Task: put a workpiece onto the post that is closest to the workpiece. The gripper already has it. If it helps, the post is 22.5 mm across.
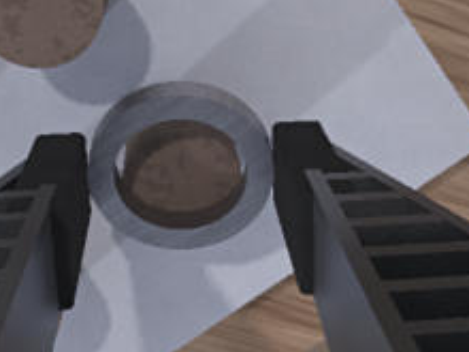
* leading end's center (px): (181, 159)
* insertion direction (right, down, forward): [-0.07, -0.26, 0.96]
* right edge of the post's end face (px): (243, 186)

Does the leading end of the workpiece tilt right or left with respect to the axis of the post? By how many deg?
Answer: 2 degrees right
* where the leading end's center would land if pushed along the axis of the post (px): (180, 151)
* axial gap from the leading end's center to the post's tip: 3.9 mm

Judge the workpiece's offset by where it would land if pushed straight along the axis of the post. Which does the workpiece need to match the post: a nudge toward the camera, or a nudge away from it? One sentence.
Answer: It needs a nudge away from the camera.
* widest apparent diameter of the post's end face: 123 px
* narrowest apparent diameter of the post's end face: 114 px

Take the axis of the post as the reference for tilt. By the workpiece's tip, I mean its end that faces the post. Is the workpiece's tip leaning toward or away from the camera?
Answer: It's leaning toward the camera.

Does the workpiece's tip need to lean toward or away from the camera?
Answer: It needs to lean away from the camera.
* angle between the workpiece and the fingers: 14 degrees
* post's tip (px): (182, 189)
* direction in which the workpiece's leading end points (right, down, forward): [-0.04, -0.48, 0.87]
